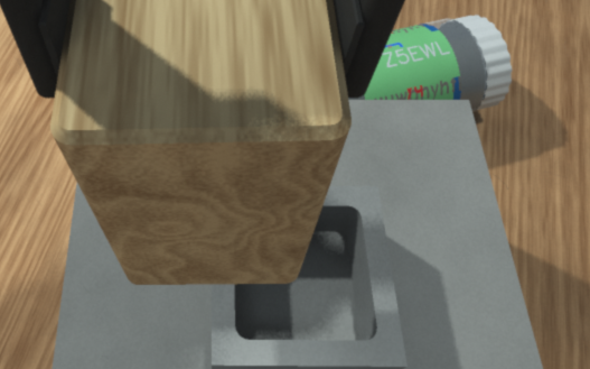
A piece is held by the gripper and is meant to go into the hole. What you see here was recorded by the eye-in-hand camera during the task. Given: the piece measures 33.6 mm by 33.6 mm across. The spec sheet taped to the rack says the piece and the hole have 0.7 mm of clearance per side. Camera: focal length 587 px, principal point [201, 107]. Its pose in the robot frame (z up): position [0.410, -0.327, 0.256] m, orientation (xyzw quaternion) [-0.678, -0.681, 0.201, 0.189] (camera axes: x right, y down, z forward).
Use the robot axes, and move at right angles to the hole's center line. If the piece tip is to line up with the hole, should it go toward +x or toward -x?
+x
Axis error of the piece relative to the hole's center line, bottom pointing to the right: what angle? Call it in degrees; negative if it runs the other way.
1
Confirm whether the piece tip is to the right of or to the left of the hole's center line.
Left
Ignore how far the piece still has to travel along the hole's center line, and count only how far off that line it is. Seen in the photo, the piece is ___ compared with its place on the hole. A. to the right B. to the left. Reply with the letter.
B
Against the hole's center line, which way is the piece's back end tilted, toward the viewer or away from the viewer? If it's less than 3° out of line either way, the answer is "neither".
neither
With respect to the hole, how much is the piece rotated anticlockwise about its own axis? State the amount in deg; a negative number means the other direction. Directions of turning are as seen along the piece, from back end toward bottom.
1
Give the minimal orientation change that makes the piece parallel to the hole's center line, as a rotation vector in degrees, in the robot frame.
[-1, 0, 0]
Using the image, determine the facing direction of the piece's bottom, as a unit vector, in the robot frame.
[0.00, 0.02, -1.00]
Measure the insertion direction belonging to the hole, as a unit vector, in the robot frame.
[0.00, 0.00, -1.00]
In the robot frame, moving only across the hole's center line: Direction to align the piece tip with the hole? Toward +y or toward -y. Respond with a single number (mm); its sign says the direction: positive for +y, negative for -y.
23.3
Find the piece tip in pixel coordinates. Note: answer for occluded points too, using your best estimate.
[211, 204]
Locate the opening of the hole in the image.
[301, 268]
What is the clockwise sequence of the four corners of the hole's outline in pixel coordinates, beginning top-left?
[232, 205], [359, 205], [379, 340], [235, 339]
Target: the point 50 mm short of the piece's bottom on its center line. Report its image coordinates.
[202, 61]
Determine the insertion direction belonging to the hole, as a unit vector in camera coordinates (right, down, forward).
[0.02, 0.53, 0.85]
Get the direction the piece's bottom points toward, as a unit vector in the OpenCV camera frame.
[0.04, 0.53, 0.85]
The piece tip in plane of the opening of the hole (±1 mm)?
No
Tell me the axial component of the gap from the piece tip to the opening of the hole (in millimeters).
37.5 mm
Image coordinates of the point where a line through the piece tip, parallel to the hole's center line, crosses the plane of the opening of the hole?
[211, 260]
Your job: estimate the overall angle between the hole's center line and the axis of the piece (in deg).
1°
